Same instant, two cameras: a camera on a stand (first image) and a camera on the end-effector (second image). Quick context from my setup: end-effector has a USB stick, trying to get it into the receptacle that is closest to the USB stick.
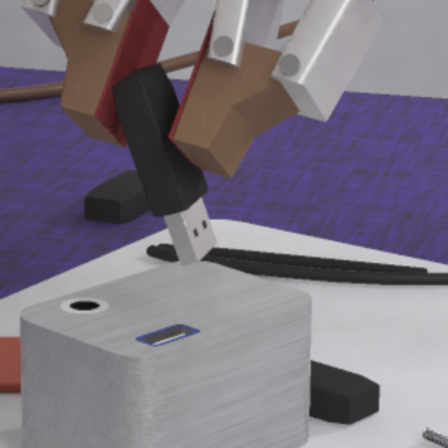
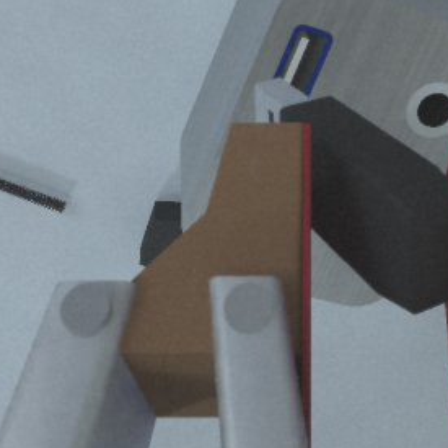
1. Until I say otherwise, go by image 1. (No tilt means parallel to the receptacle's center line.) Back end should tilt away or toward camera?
toward
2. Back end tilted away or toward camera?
away
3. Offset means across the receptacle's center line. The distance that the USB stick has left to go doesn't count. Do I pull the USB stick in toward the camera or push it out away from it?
Push it out away from the camera, 4.0 mm.
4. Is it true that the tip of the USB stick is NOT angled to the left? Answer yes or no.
yes
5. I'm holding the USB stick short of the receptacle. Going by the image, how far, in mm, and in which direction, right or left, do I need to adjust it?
6.9 mm, left
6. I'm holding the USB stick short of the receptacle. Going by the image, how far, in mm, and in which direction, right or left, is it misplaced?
6.9 mm, right
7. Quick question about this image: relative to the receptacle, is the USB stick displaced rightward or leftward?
It's displaced rightward.
